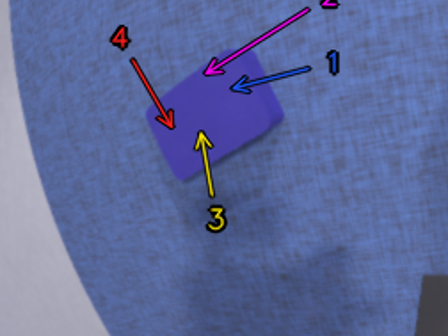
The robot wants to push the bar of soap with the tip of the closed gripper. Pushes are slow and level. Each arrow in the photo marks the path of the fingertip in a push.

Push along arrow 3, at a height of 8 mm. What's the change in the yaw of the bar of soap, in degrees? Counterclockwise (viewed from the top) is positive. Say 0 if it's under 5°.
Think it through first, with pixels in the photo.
The push goes from (212, 195) to (201, 133).
In the photo, it goes mostly up.
The center of mass is at (211, 115).
The push's line passes left of the center of mass.
Pushing up, left of the center of mass, turns it clockwise.
Answer: -27
